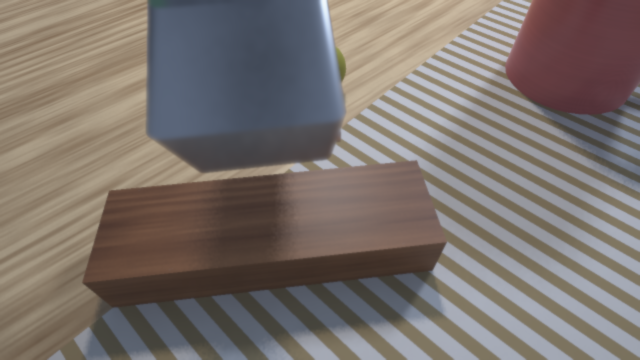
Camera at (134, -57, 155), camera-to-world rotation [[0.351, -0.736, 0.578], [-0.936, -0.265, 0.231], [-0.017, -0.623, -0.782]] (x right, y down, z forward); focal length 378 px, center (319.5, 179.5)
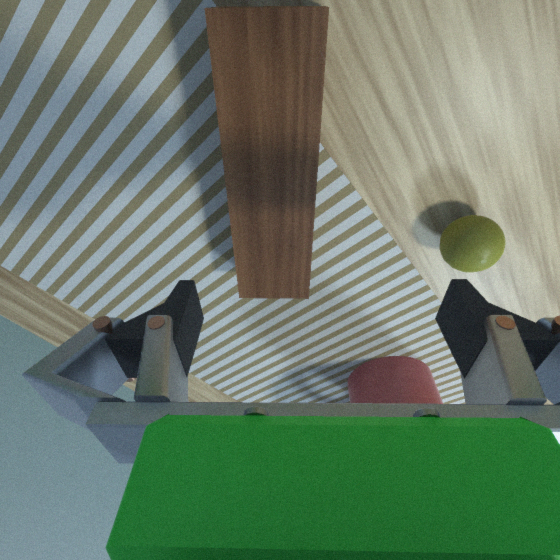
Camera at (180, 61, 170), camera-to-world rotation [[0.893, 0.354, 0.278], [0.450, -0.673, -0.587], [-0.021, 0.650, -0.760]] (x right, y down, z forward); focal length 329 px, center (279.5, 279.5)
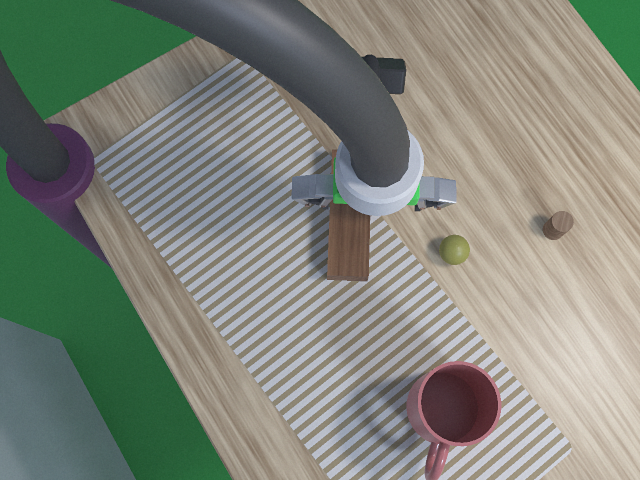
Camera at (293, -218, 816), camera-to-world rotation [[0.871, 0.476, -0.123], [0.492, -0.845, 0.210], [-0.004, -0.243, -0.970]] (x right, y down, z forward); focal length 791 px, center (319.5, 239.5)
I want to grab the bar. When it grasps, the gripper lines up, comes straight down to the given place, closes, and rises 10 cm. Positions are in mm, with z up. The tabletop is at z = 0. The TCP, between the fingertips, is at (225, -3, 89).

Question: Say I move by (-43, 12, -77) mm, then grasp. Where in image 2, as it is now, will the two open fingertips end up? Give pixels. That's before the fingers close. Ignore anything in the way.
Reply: (152, 136) and (329, 133)

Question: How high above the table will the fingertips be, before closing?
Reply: 12 mm

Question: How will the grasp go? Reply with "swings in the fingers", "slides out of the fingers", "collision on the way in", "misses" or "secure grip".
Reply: secure grip

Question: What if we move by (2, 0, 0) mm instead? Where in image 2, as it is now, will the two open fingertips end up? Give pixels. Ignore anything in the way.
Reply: (205, 302) and (447, 302)

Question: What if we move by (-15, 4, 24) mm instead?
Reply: (132, 334) and (443, 334)

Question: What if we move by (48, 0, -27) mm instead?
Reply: (315, 294) and (503, 294)

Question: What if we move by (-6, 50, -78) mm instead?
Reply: (260, 94) and (454, 90)

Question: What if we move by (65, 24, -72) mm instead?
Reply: (361, 217) and (521, 215)

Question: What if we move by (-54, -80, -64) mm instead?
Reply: (92, 279) and (231, 279)

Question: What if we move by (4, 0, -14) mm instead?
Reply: (216, 277) and (436, 276)

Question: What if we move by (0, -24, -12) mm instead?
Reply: (187, 317) and (387, 317)
